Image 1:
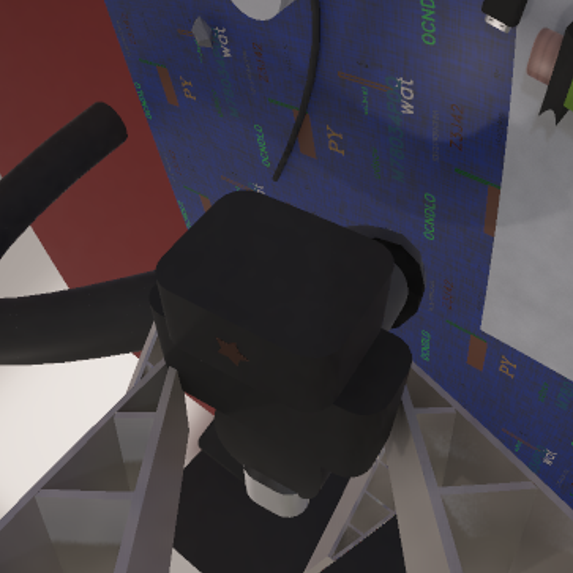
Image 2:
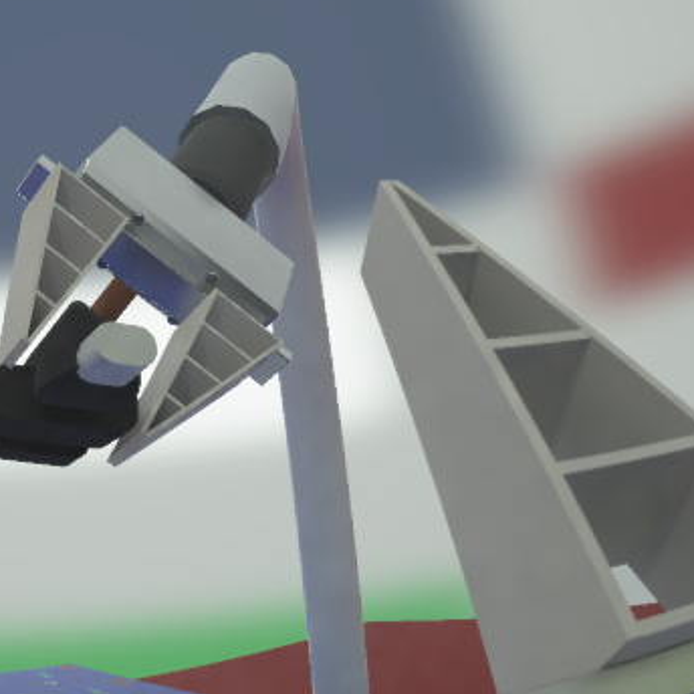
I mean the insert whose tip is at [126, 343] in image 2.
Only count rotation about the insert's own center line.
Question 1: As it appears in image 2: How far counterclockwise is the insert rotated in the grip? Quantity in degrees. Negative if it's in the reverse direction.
32
